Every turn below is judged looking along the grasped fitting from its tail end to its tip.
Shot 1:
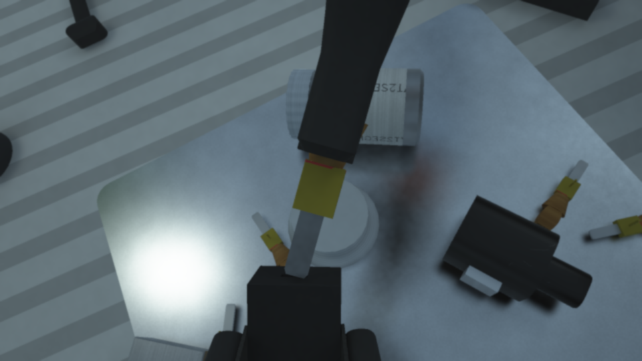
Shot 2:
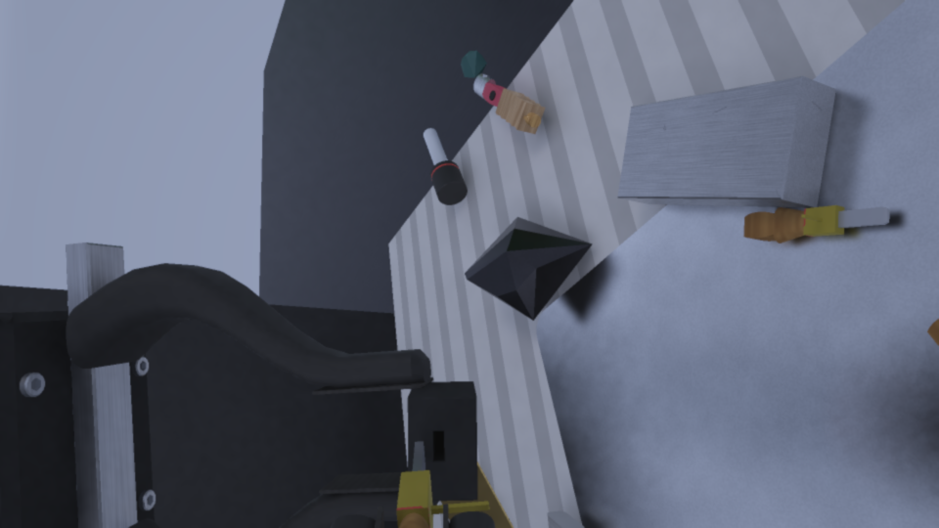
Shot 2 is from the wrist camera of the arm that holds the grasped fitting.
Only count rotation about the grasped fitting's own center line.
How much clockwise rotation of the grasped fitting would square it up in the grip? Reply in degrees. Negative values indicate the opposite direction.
+3
